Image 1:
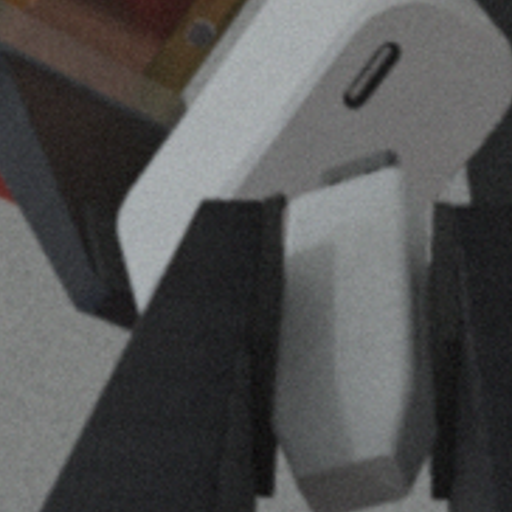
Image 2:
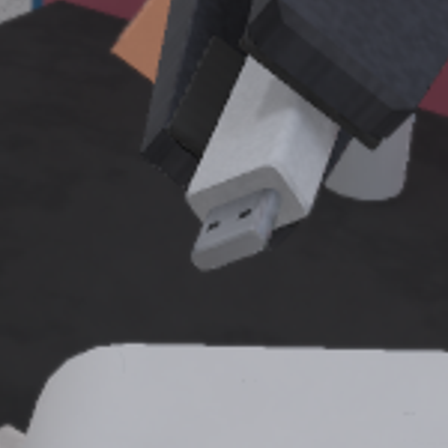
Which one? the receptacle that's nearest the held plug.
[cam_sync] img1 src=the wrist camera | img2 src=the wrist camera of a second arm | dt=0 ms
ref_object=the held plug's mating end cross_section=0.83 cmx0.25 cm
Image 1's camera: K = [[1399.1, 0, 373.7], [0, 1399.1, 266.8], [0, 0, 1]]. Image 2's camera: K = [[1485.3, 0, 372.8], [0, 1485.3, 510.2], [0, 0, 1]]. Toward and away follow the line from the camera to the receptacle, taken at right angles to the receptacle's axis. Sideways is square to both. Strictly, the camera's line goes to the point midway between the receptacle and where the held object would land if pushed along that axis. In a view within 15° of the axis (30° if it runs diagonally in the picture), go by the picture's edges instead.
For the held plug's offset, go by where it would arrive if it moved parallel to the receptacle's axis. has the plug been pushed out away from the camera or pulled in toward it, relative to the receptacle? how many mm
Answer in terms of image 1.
pulled in toward the camera, 2.9 mm

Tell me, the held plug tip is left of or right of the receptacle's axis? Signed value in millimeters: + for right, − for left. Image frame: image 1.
-5.8

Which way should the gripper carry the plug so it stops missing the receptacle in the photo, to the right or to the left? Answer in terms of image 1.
It should carry it to the right.

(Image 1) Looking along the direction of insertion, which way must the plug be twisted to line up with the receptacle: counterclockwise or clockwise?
counterclockwise

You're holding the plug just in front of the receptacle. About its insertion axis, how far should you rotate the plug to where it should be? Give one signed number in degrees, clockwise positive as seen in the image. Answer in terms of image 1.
-31°

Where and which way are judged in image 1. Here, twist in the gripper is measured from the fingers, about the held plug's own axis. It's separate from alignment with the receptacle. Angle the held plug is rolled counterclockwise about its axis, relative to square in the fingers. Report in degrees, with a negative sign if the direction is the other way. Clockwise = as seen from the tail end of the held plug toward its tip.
22

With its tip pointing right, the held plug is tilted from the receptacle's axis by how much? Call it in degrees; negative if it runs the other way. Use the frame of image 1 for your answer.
15

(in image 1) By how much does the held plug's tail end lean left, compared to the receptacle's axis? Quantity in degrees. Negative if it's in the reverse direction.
15
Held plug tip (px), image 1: (359, 168)
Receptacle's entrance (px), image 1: (371, 76)
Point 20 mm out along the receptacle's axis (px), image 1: (432, 172)
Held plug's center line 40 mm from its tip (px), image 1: (353, 468)
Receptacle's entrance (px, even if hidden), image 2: (166, 398)
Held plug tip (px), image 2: (227, 252)
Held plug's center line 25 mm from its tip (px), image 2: (288, 101)
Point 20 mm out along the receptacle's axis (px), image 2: (189, 288)
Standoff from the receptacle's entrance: 17.5 mm
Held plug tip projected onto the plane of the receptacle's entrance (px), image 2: (211, 346)
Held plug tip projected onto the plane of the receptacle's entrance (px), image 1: (312, 83)

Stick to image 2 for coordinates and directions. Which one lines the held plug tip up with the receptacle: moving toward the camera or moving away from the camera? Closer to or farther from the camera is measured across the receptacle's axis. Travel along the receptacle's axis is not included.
Away

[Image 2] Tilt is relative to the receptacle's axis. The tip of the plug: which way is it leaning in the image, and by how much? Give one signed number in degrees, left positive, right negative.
8°

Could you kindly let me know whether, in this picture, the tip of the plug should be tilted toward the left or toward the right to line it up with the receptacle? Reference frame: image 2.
The tip should be tilted toward the right.
